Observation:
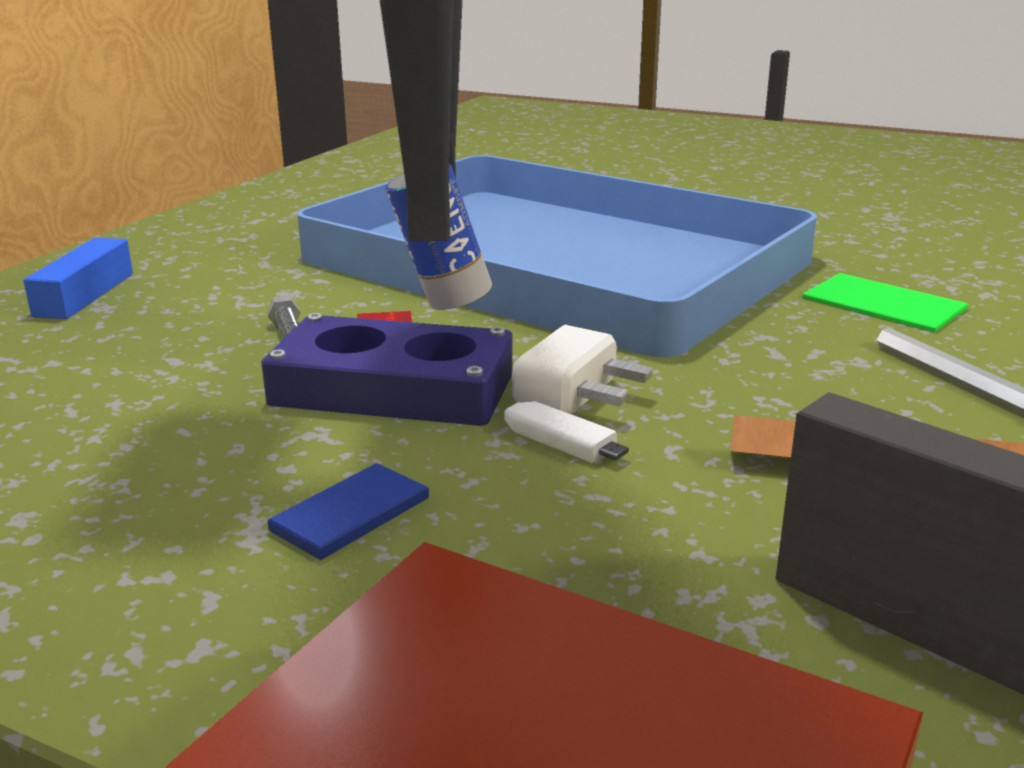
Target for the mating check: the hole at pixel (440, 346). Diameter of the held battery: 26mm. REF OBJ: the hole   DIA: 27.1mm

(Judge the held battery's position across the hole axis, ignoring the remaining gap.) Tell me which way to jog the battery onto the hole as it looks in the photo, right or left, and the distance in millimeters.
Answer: Left, 8.5 millimeters
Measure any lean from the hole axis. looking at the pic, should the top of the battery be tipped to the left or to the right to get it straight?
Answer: right
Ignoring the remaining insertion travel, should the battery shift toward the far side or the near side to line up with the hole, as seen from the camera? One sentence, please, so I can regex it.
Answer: It should shift toward the near side.
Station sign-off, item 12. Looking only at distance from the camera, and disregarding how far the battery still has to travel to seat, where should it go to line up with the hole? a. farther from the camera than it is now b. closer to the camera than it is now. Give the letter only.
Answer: b
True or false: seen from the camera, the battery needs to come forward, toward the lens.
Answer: True
